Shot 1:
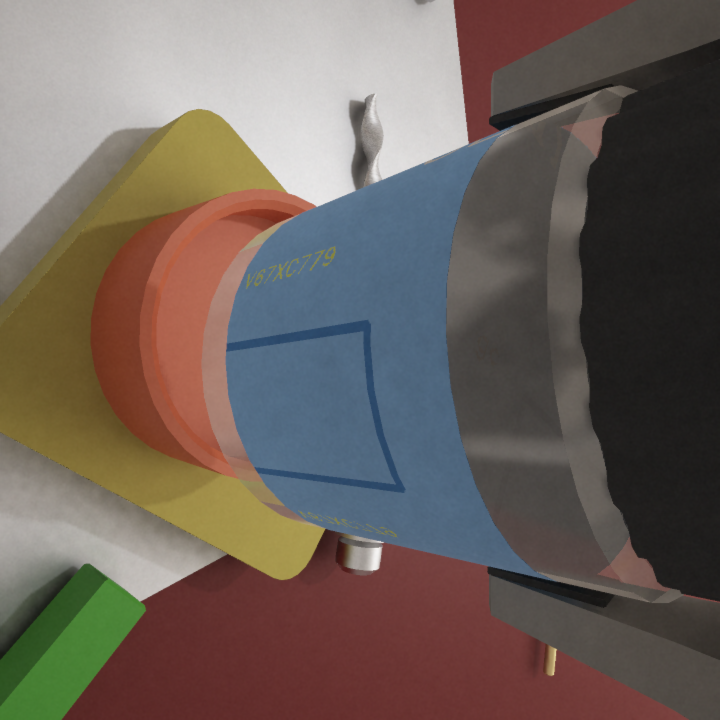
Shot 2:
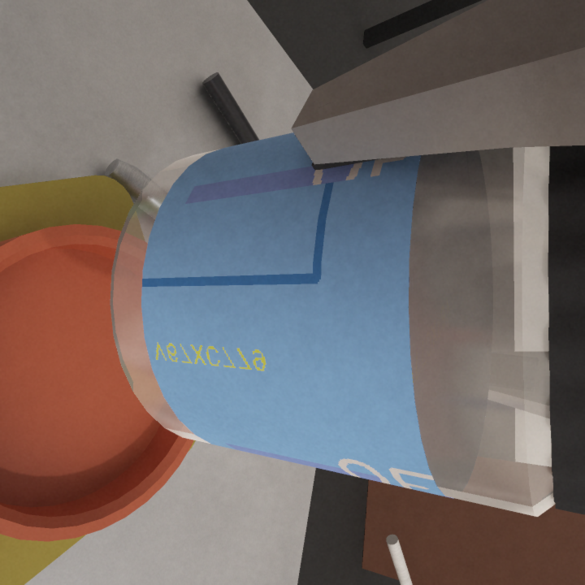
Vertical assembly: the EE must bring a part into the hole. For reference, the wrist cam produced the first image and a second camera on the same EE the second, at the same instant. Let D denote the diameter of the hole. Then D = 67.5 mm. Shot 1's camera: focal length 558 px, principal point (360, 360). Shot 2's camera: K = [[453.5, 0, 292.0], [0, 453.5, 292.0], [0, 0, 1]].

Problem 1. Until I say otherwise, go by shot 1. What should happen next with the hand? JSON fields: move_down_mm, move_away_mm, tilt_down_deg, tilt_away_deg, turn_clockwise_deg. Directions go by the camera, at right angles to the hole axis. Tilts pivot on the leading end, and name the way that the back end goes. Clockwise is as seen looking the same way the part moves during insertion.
{"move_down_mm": -6.9, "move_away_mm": 16.8, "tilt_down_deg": 6, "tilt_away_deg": 0, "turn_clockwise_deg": 0}
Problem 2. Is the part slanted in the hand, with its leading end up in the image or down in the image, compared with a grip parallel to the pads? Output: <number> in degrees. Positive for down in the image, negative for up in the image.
+5.6
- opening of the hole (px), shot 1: (282, 336)
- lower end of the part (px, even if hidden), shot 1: (334, 369)
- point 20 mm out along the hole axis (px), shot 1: (331, 336)
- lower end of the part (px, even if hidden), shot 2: (222, 297)
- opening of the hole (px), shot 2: (101, 374)
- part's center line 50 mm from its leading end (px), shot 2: (471, 297)
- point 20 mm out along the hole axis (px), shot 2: (149, 378)
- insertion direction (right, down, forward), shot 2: [-0.81, 0.06, 0.59]
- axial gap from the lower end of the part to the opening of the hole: 39.9 mm
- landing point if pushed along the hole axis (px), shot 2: (115, 305)
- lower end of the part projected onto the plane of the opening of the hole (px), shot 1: (225, 362)
